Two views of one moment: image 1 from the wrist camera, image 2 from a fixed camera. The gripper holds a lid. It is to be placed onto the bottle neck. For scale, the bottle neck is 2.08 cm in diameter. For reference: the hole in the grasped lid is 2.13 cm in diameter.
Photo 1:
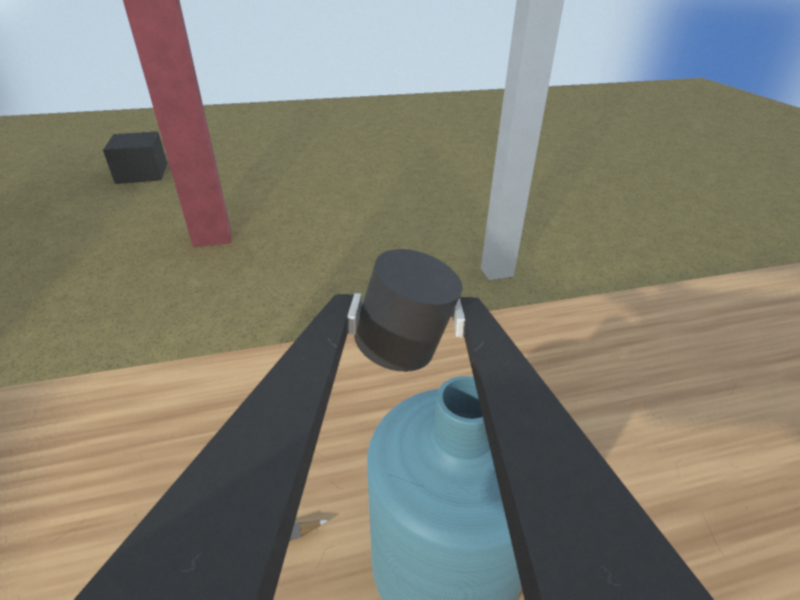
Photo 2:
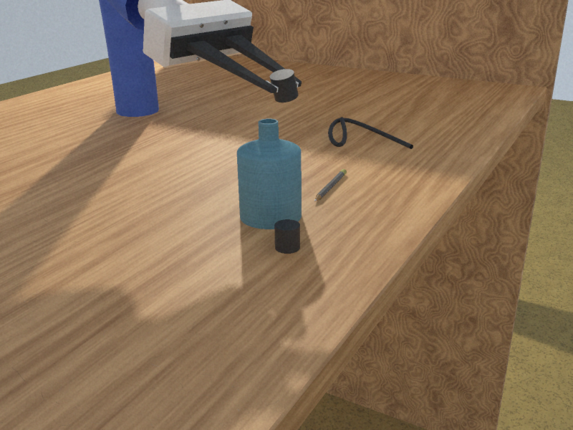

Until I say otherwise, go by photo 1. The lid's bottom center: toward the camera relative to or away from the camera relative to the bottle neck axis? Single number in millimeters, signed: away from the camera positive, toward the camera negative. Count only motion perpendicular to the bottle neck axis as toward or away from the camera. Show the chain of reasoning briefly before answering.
Photo 1: bottom at (394, 341), bottle neck at (468, 398)
Photo 2: bottom at (286, 97), bottle neck at (268, 121)
Let g be the gap along the axis, d the offset away from photo 1's camera, and s the offset to the right in photo 1
s ≈ -24.7 mm
In photo 1 it looks 12.8 mm out along the axis: 0.67 g + 0.73 d + 0.08 s = 12.8
In photo 2 it looks 24.7 mm out along the axis: 0.96 g - 0.22 d - 0.17 s = 24.7
Solving: g = 21.5 mm, d = 0.5 mm
=> 0.5
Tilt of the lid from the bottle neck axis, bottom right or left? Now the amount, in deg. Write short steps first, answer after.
Bottom at (394, 341)
20 mm back along its center line: (413, 290)
If it were straight, that would be at (394, 288)
The difference has a component of 18.8 px right
At about 3.55 px/mm, that's 18.8 / 3.55 = 5.3 mm
Its tail end leans asin(5.3 / 20) = 15° that way, so its bottom points left
=> Left, 15°
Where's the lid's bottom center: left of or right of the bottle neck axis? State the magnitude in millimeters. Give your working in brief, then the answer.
Bottom at (394, 341), bottle neck at (468, 398)
Gap along the axis ≈ 21.4 mm
Pushed straight on, it lands at (393, 390)
Its miss has a component of 75.1 px left
Scale that way ≈ 3.05 px/mm
Offset = 75.1 / 3.05 = 24.6 mm
=> Left, 24.6 mm
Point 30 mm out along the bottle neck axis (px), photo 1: (478, 327)
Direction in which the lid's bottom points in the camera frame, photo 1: [-0.28, 0.77, 0.57]
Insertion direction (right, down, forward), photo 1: [-0.01, 0.80, 0.60]
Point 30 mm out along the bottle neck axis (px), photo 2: (267, 92)
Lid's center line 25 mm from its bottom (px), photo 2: (281, 74)
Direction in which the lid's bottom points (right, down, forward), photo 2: [0.20, 0.79, 0.58]
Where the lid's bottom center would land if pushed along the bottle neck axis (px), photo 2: (286, 116)
